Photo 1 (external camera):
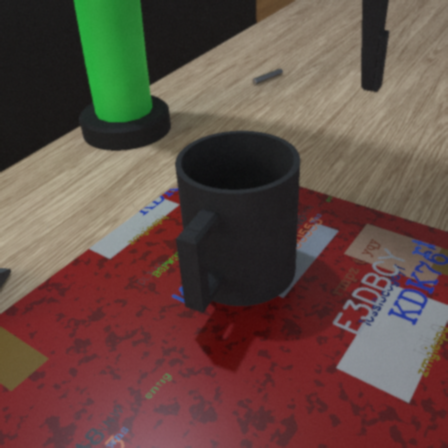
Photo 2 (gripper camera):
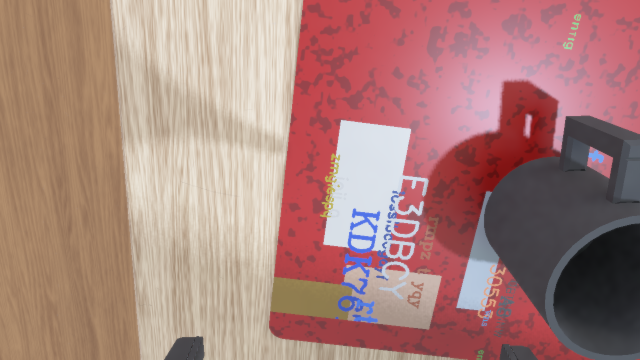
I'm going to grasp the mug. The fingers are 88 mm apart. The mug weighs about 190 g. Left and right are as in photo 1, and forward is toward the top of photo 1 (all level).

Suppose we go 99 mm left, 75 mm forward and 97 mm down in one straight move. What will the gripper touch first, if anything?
The mug
